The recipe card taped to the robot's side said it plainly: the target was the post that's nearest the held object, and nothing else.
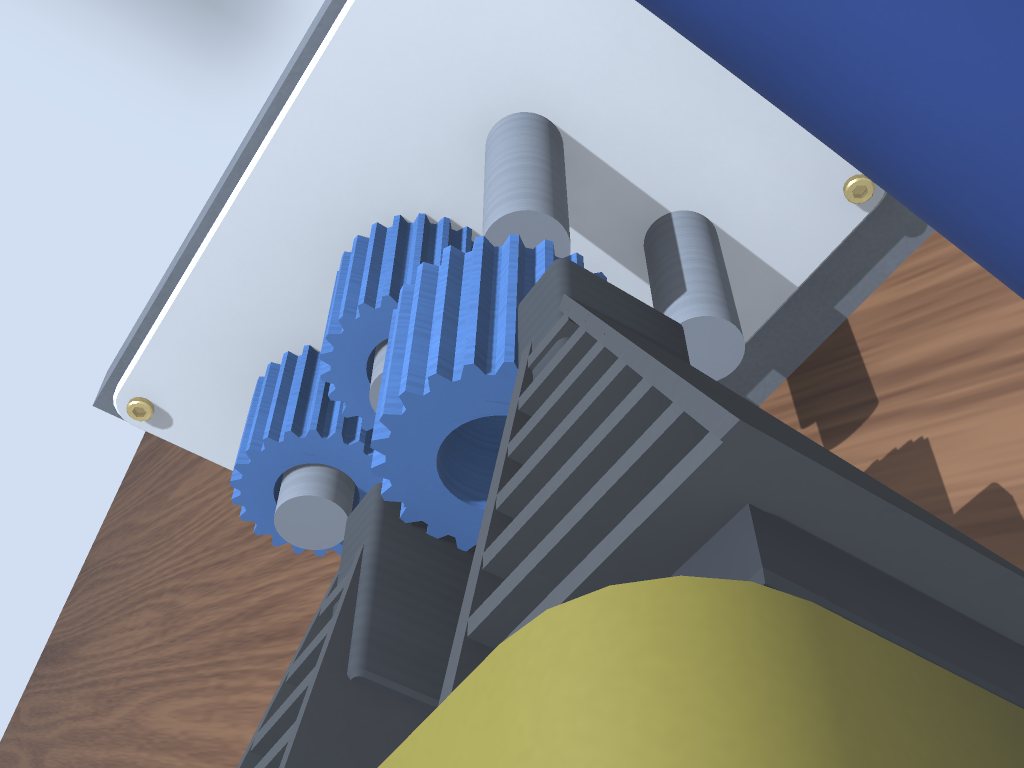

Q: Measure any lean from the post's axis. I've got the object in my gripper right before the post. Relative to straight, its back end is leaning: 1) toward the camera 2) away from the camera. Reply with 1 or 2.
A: 2
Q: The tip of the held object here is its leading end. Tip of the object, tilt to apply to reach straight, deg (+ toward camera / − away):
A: -2°
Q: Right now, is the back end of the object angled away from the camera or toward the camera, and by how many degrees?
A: Away from the camera, 2 degrees
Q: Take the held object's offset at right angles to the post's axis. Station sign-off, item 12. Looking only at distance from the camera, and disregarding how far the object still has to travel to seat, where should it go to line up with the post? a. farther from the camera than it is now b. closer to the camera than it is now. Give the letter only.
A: a
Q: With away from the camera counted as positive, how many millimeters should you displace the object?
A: 2 mm
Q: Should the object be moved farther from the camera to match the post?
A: Yes
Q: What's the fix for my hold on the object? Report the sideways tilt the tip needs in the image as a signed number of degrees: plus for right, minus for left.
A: -2°
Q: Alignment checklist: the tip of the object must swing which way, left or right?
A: left
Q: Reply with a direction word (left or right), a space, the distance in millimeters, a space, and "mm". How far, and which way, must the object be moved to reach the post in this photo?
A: right 2 mm
